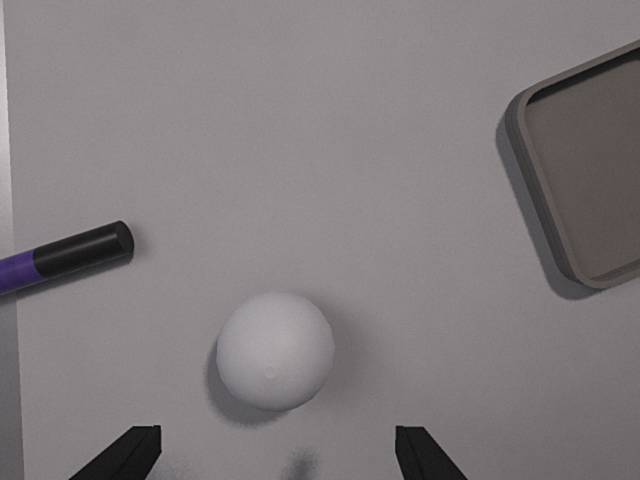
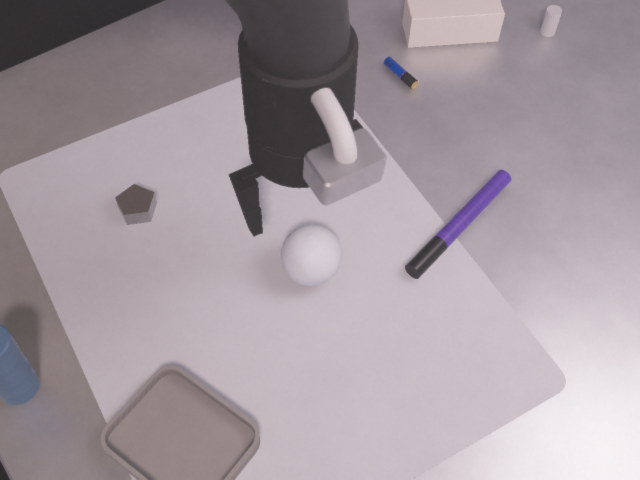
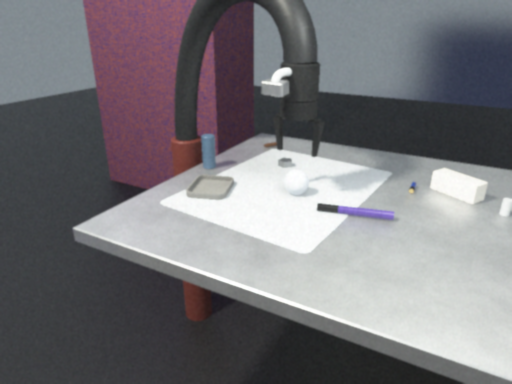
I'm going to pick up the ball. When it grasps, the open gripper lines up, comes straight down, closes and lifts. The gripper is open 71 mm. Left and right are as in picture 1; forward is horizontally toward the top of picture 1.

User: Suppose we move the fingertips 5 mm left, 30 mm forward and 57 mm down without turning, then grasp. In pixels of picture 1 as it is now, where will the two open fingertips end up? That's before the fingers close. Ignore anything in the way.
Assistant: (194, 298) and (359, 299)

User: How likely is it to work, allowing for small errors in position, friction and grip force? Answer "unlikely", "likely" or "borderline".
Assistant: unlikely

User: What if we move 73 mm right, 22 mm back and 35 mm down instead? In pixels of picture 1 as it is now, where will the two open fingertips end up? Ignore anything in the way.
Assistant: (382, 441) and (561, 441)

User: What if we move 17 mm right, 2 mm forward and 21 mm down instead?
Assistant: (229, 400) and (430, 400)

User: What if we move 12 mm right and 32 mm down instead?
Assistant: (222, 391) and (409, 392)

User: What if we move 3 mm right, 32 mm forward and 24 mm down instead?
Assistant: (191, 314) and (391, 315)

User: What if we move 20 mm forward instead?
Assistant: (159, 374) and (395, 374)
